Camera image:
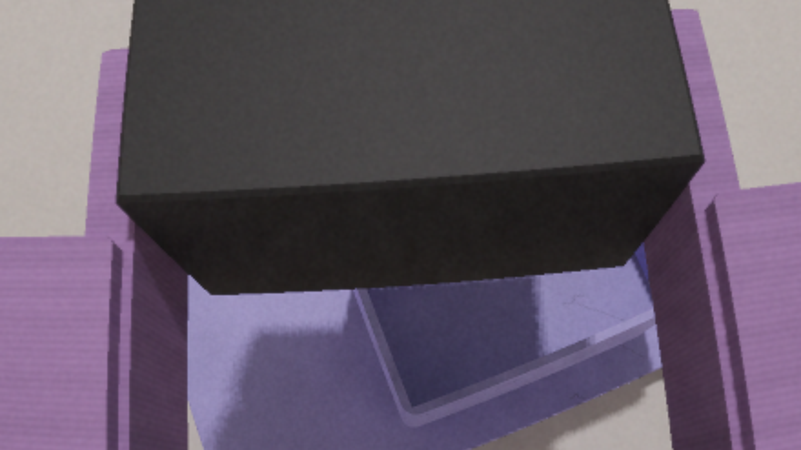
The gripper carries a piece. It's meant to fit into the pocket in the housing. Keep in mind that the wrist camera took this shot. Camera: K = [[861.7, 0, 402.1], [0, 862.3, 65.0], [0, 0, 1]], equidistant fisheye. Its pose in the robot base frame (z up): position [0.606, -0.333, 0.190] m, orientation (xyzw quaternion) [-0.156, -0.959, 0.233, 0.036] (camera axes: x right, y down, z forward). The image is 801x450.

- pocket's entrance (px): x=521, y=265
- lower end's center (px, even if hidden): x=409, y=169
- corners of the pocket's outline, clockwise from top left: x=346, y=233, x=615, y=134, x=691, y=290, x=411, y=407
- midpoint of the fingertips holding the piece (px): x=402, y=69
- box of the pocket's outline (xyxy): [346, 134, 691, 407]
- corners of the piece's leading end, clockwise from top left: x=220, y=79, x=583, y=53, x=618, y=263, x=216, y=292
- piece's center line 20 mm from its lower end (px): x=404, y=101
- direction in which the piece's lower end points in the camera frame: [0.03, 0.47, 0.88]
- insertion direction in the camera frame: [0.00, 0.46, 0.89]
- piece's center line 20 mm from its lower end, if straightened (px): x=410, y=103
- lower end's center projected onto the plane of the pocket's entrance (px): x=408, y=250

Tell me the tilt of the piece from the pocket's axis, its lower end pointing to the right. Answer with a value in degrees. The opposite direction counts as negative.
2

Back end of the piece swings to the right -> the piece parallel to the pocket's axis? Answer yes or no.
yes

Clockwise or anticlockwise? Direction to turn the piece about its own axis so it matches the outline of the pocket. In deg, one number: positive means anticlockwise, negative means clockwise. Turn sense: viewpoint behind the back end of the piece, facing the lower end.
17

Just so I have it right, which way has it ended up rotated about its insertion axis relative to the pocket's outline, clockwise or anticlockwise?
Clockwise

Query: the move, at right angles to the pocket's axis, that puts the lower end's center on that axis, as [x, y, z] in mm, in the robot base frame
[-17.5, 8.7, 0.0]

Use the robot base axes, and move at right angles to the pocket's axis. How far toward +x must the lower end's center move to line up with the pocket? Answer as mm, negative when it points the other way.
-17

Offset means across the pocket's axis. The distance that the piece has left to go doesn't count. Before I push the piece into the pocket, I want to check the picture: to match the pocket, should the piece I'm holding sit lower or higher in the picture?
lower

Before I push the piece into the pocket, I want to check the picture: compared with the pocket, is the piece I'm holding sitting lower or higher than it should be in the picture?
higher

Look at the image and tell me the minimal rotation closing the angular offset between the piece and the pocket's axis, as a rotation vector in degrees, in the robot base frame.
[-1, -1, 0]
